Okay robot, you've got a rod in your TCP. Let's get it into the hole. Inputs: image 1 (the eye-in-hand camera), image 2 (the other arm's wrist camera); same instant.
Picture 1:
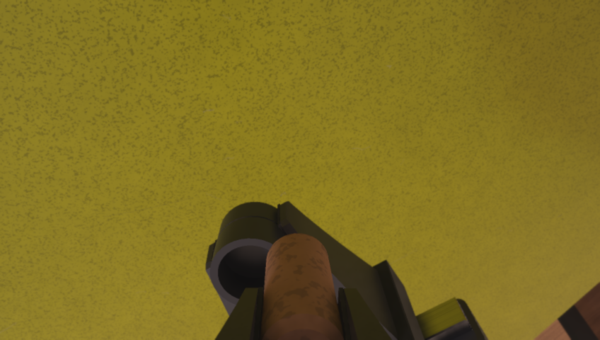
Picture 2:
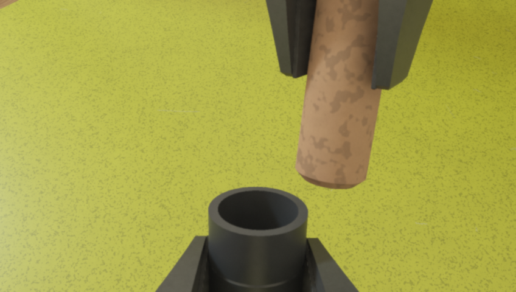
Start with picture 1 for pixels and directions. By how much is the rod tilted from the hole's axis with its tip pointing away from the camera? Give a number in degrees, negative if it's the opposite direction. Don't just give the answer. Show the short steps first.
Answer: If it were straight, the rod would be seen about 33° from end-on
It's seen about 26° from end-on
Its tail end leans 33 - 26 = 7° nearer to the camera, so its tip points further from the camera
Answer: 7

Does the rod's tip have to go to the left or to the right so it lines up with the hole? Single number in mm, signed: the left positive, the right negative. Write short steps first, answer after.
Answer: Tip at x=297, y=258, hole at x=250, y=274
Gap along the axis ≈ 7.5 mm
Pushed straight in, it lands at x=296, y=244
Its miss has a component of 44.4 px to the right
Scale that way ≈ 3.46 px/mm
Offset = 44.4 / 3.46 = 12.8 mm
Answer: 12.8

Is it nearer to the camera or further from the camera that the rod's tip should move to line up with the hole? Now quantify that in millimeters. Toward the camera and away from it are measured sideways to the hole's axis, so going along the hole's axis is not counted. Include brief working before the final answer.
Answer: Picture 1: tip at x=297, y=258, hole at x=250, y=274
Picture 2: tip at x=329, y=179, hole at x=258, y=208
Let g be the gap along the axis, d the offset away from picture 1's camera, and s the offset to the right in picture 1
s ≈ 12.8 mm
In picture 1 it looks -5.2 mm out along the axis: 0.57 g + 0.82 d - 0.06 s = -5.2
In picture 2 it looks 7.4 mm out along the axis: 0.88 g - 0.4 d - 0.27 s = 7.4
Solving: g = 7.5 mm, d = -10.6 mm
Answer: 10.6 mm further

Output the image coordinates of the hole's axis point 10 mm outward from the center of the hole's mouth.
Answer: x=248, y=295

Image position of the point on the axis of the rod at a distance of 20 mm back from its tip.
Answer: x=299, y=296

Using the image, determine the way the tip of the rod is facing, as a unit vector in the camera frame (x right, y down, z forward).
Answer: [-0.03, -0.27, 0.96]

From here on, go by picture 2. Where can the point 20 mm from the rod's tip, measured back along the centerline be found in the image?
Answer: x=341, y=95

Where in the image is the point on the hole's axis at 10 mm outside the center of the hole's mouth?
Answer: x=259, y=170

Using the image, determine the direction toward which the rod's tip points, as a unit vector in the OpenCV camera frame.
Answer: [-0.10, 0.96, 0.25]

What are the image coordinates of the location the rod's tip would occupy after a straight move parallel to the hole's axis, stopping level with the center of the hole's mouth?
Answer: x=326, y=207
